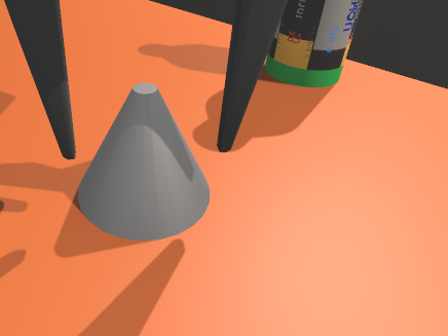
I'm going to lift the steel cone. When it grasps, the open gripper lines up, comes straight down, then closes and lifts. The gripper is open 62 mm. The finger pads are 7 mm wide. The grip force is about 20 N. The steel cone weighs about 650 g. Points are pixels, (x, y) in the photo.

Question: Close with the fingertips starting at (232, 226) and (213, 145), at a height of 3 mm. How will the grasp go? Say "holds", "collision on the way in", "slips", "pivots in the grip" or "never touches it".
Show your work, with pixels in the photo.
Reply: Way in: clear.
Between the pads: nothing. They close 5 mm to the side of it.
Answer: never touches it
